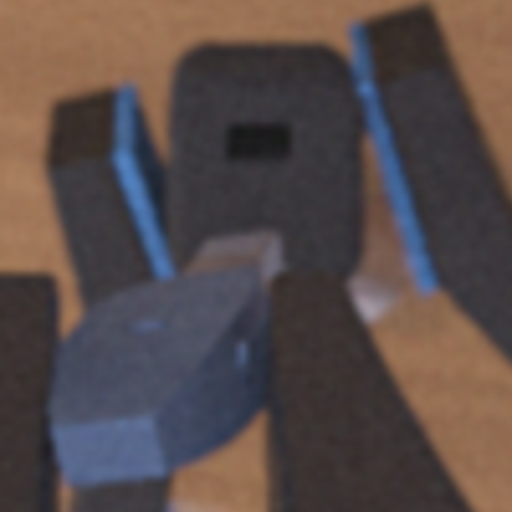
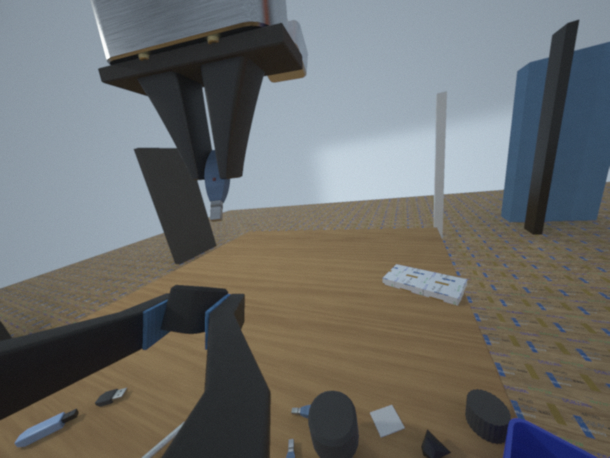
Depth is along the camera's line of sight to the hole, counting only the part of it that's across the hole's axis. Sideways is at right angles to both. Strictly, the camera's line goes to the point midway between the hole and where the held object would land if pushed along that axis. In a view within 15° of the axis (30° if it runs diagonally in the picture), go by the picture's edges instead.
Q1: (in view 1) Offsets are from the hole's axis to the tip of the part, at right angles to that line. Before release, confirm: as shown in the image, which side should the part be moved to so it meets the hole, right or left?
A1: Right
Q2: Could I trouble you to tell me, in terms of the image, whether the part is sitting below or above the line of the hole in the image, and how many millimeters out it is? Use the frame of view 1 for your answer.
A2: Below, 1.3 mm
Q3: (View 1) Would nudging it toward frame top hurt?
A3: No
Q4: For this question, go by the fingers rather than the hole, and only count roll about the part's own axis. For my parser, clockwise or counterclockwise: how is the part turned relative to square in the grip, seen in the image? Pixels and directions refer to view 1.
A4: counterclockwise
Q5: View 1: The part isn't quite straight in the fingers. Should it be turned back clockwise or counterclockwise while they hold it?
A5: It should be turned back clockwise, 12 degrees.
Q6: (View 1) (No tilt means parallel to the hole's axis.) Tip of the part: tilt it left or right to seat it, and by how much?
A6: Left by 11°
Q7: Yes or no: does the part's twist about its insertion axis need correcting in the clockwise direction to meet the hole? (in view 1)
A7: Yes
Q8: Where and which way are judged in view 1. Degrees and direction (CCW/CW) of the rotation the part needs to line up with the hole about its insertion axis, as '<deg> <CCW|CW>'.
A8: 12 CW
